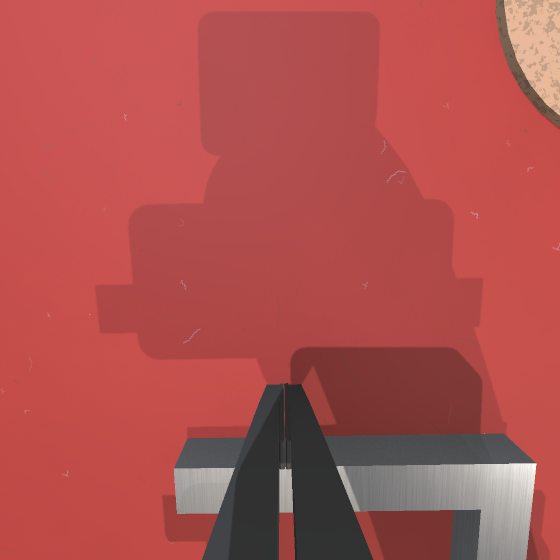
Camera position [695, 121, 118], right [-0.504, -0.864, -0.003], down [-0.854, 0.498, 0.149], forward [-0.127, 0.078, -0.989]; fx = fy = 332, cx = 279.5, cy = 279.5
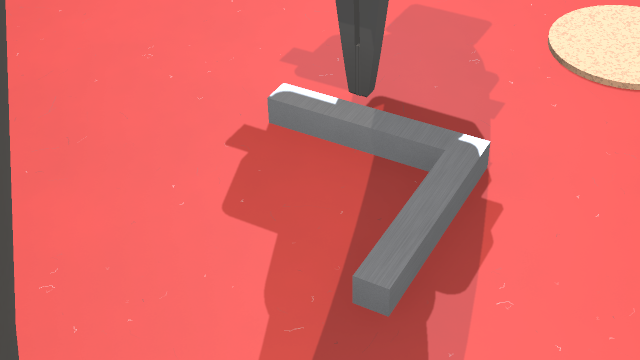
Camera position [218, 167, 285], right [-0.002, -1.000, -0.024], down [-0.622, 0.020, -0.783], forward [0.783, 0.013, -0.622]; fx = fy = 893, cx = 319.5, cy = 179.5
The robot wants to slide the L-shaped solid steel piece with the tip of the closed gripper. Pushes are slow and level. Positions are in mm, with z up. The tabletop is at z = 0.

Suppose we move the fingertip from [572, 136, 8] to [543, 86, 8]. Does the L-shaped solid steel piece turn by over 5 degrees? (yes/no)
no
